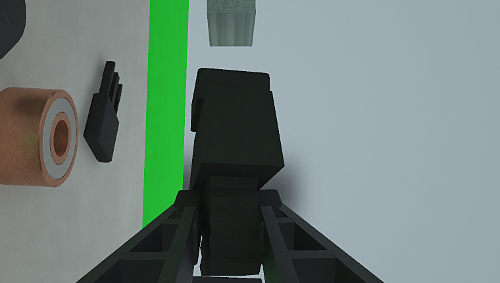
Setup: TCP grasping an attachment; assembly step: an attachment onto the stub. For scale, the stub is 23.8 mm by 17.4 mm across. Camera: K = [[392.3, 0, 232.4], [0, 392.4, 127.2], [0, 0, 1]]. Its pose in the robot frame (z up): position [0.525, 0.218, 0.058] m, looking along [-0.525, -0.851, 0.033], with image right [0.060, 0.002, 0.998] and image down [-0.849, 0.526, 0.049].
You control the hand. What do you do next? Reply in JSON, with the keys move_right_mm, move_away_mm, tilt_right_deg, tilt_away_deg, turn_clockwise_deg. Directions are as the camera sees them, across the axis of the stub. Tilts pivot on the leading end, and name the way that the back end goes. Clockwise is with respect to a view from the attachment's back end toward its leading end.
{"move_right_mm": 1.5, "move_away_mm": -1.9, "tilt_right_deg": 0, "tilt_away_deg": 4, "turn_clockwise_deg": -9}

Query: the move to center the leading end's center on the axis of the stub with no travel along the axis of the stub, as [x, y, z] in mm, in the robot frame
[1.6, 1.3, 1.4]

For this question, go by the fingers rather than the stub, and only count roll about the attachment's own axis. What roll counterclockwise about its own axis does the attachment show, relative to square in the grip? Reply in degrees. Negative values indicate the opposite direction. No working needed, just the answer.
-9

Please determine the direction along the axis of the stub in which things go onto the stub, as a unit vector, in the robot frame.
[0.65, -0.76, -0.05]

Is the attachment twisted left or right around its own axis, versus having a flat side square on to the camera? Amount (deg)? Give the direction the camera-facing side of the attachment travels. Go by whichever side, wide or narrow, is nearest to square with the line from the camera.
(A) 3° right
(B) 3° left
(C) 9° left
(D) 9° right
D

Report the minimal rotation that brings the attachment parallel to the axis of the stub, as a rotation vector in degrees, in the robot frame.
[0, 0, 4]

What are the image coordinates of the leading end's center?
(227, 90)

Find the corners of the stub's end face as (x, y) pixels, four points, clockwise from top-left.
(206, 12), (255, 12), (252, 46), (209, 46)

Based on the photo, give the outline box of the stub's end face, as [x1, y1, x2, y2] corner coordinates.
[206, 12, 255, 46]

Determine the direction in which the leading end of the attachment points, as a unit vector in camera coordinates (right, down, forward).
[-0.01, -0.93, 0.37]

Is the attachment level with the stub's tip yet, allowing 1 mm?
no

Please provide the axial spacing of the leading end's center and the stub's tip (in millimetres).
24 mm

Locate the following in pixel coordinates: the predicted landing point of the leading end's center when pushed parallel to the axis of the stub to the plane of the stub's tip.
(227, 33)
